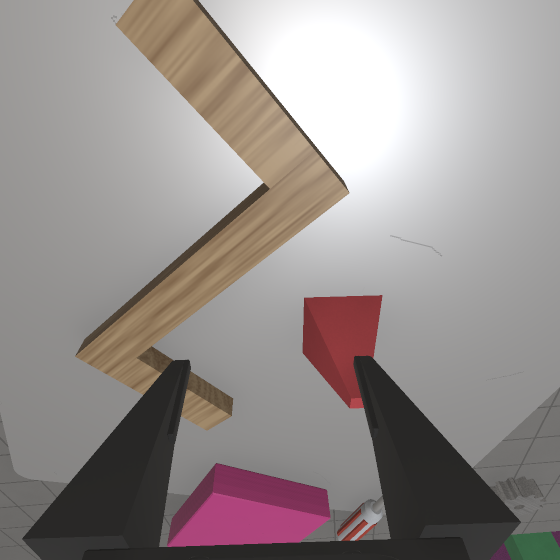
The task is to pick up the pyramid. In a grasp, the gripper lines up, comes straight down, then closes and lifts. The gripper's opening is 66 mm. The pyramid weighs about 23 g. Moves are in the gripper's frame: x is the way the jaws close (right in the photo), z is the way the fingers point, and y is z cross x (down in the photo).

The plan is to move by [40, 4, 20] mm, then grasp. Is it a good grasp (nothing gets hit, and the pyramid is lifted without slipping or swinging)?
Yes

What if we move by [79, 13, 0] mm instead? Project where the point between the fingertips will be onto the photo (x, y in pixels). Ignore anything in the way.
[455, 376]

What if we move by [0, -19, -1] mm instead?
[271, 328]

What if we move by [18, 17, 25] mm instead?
[308, 346]

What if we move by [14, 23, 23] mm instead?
[300, 358]
